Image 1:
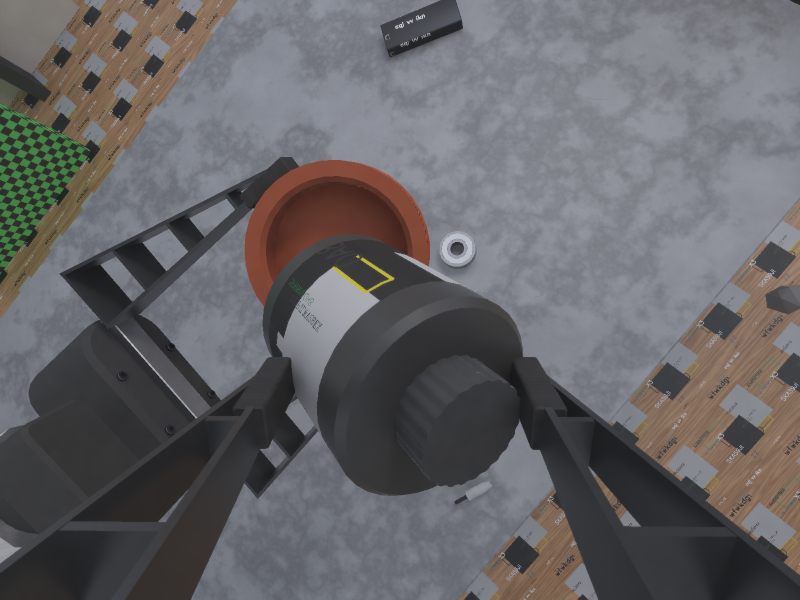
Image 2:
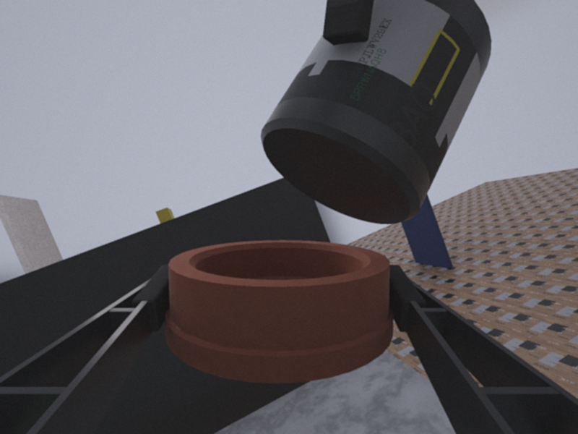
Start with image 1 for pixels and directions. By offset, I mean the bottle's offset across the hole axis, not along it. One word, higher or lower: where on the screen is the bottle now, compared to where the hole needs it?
lower
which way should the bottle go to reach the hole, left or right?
left
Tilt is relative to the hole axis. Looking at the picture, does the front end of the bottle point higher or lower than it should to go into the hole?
higher
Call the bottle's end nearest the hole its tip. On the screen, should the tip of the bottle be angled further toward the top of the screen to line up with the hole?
No
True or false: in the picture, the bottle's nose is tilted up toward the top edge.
True
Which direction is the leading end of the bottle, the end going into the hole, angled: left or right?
left
